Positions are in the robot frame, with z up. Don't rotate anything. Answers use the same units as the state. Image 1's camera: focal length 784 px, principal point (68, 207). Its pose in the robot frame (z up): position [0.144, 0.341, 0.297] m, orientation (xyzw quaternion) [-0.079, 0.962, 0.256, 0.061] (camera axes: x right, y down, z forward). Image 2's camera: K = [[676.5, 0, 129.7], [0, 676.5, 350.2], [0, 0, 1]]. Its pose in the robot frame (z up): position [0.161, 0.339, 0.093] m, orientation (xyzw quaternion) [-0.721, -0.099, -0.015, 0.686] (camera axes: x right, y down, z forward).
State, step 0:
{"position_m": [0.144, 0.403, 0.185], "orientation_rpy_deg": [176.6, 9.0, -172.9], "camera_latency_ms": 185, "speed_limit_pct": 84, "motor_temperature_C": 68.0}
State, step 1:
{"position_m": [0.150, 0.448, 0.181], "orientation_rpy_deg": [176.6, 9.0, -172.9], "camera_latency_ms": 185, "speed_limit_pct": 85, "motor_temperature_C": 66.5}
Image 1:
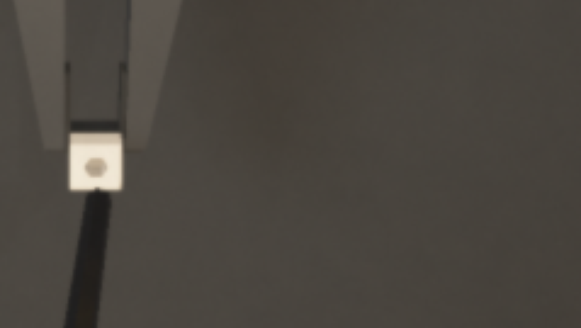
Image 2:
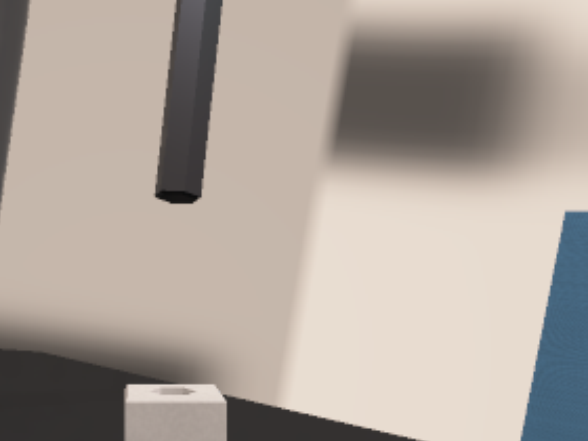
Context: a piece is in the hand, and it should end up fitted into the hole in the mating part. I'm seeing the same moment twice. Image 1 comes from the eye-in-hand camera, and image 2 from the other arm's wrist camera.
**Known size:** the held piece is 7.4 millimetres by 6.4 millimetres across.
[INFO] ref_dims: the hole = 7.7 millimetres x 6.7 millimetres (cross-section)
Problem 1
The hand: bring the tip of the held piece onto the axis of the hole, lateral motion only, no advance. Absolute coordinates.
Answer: [0.149, 0.452, 0.181]
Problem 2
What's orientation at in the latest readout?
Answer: [176.6, 9.0, -172.9]
